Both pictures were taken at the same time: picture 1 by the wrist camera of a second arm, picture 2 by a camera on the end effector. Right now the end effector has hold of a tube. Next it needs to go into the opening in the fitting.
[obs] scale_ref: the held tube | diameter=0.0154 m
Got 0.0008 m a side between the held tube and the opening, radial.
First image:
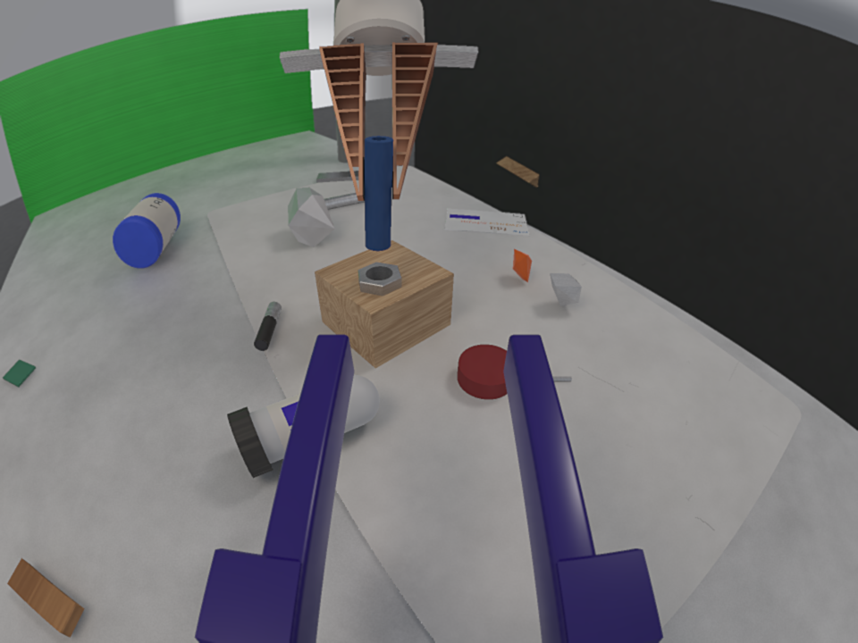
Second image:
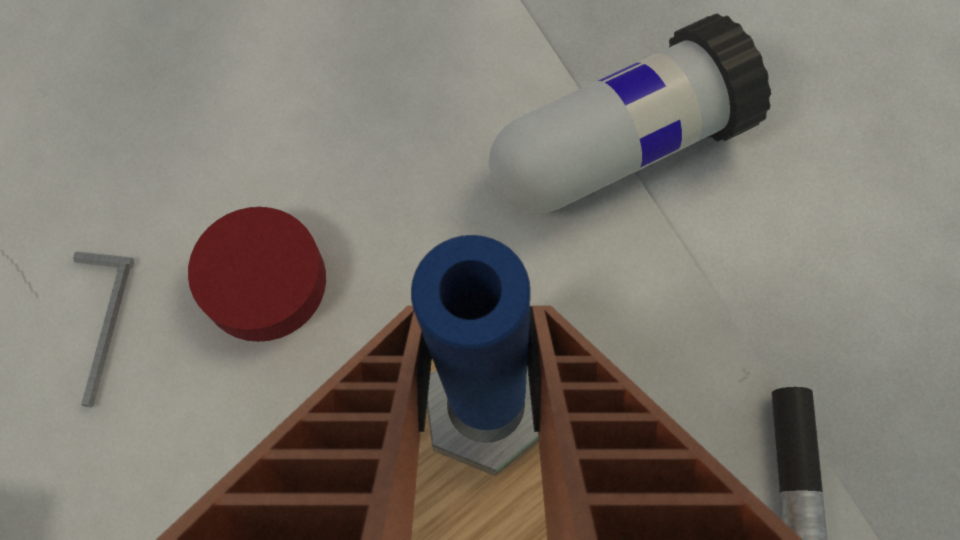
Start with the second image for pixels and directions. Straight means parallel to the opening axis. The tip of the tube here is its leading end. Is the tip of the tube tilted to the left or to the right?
The tip is tilted to the right.

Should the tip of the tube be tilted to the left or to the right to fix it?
The tip should be tilted to the left.

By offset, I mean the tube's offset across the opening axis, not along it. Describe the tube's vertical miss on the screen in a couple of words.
Too far down

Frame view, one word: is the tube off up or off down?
down
